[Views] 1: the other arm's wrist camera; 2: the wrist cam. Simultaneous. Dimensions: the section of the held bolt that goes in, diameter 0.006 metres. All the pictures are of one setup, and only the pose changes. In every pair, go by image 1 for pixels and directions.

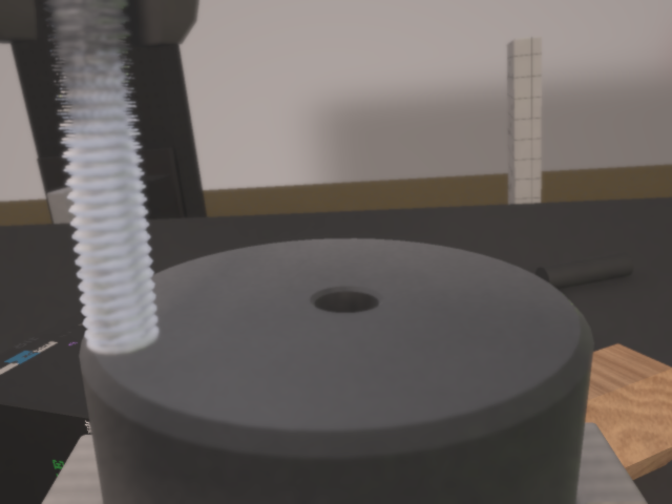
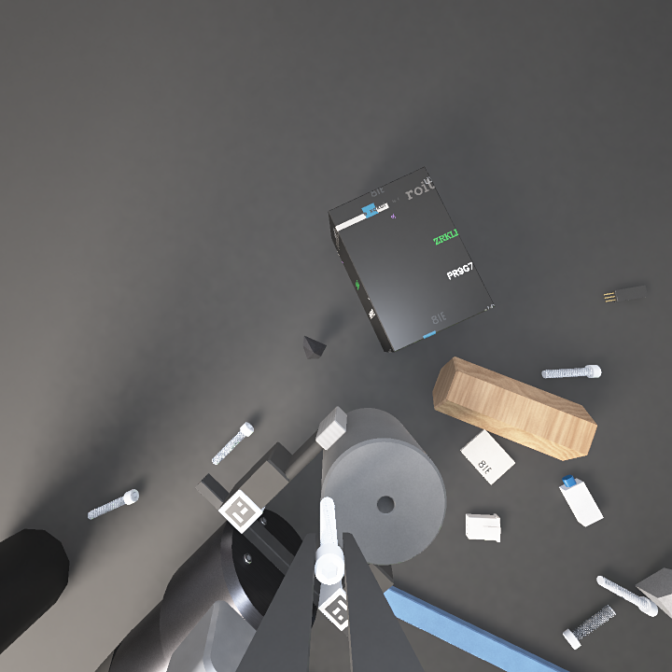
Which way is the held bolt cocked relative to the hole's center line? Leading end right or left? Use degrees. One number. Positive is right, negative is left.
-1.2

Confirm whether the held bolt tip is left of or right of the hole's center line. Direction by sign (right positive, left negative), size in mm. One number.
-22.0

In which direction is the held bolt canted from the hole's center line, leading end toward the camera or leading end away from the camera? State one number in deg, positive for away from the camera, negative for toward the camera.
-0.9
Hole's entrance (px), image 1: (346, 298)

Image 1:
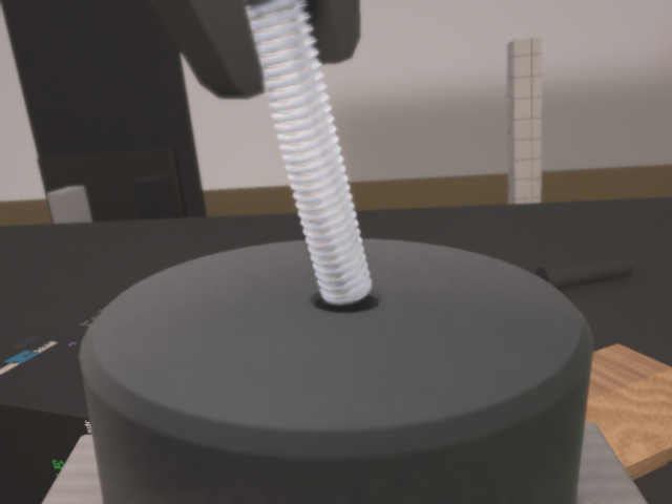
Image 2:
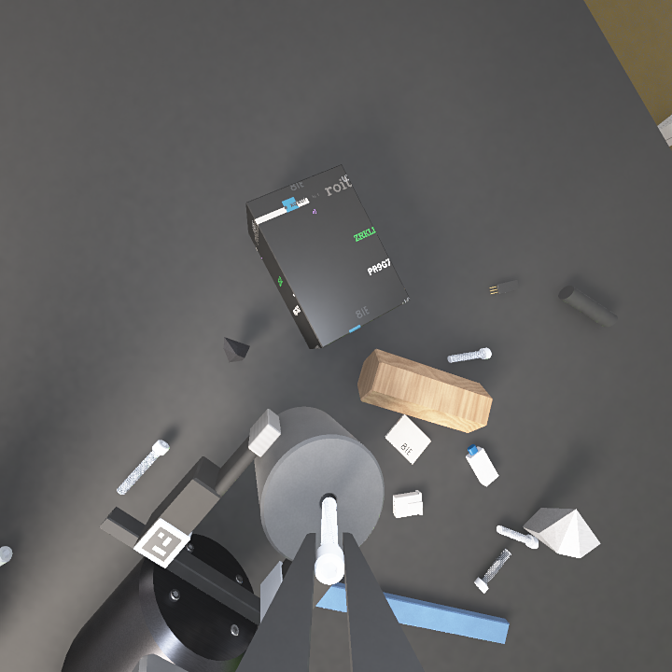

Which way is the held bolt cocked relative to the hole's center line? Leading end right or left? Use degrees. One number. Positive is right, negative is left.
11.4

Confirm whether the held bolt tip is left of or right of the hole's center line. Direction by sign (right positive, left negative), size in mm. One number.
0.1

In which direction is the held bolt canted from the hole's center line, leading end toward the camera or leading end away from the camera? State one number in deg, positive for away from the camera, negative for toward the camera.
10.9
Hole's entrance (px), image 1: (346, 298)

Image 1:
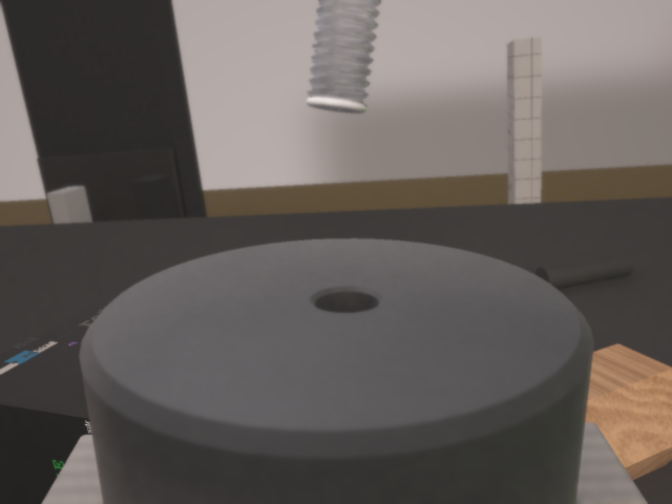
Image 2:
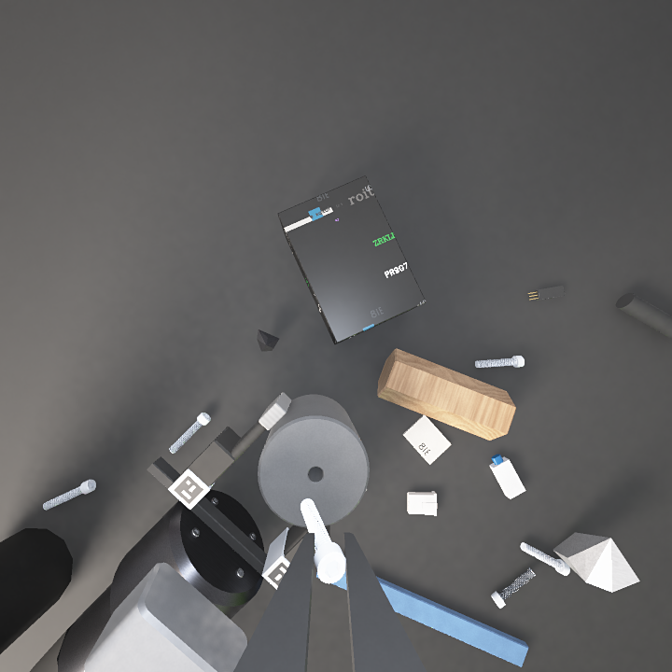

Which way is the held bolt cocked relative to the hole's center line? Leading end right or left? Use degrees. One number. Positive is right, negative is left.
-8.5

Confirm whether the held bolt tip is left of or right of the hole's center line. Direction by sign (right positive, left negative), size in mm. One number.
-0.7

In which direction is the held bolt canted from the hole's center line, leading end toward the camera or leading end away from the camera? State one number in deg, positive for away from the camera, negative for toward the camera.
-8.8
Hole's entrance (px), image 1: (346, 298)
